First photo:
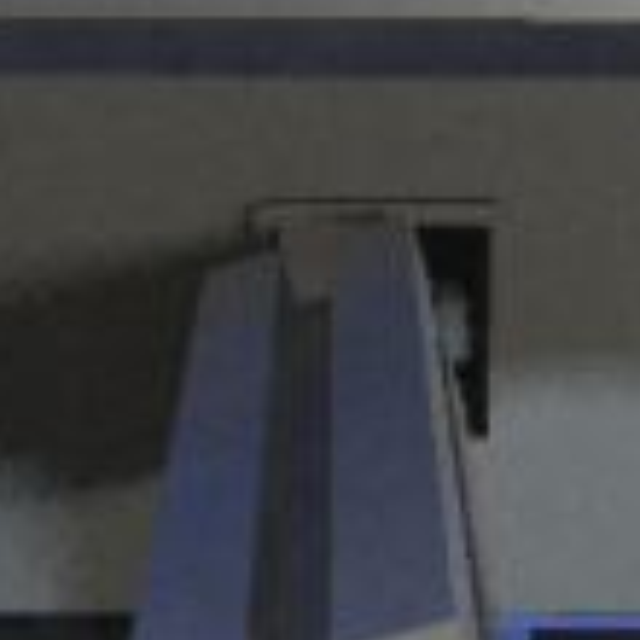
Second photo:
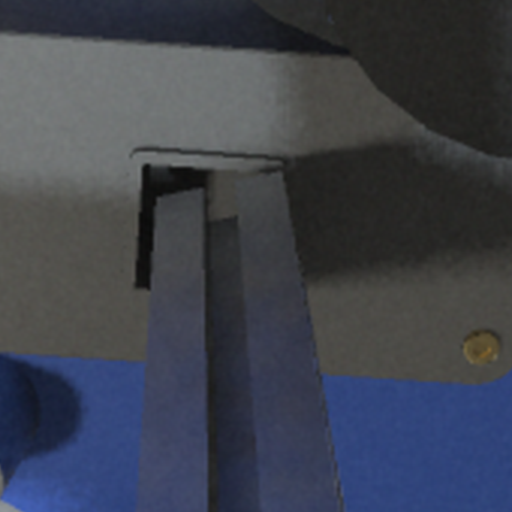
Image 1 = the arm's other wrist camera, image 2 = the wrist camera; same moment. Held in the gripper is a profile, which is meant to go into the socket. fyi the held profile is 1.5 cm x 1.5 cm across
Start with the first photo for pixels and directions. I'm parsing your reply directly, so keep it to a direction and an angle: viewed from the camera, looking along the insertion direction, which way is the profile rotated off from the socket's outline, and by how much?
counterclockwise 16°
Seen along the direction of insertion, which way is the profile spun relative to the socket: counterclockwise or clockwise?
It's spun counterclockwise.
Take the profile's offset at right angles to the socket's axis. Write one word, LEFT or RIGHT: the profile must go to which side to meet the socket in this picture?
RIGHT
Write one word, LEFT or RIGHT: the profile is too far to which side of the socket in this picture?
LEFT
